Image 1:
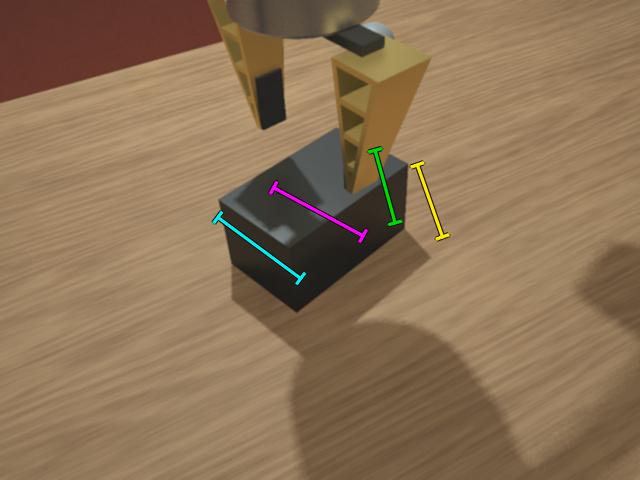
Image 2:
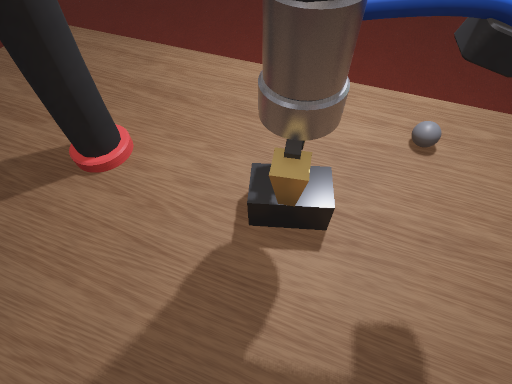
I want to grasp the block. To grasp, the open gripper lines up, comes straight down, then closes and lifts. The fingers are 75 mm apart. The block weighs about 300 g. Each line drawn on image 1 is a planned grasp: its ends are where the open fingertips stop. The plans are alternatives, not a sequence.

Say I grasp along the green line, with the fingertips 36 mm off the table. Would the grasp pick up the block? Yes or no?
No

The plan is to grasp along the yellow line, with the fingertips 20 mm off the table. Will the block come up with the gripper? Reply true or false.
false
